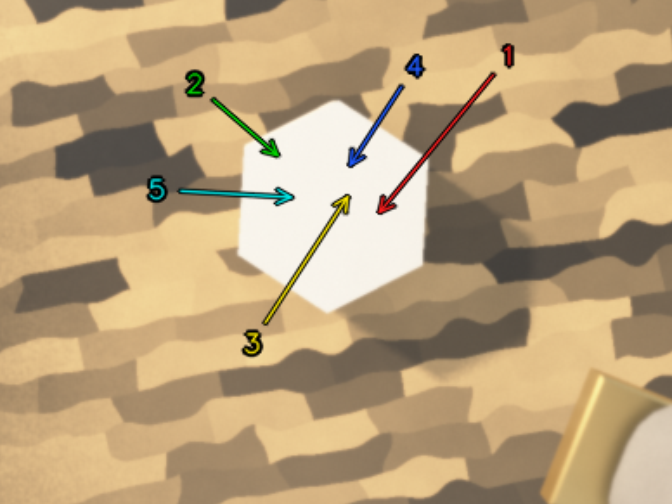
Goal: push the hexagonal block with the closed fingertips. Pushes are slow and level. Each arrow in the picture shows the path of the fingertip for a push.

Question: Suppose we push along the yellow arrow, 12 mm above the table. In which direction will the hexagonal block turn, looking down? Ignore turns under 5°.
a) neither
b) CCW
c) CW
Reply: b
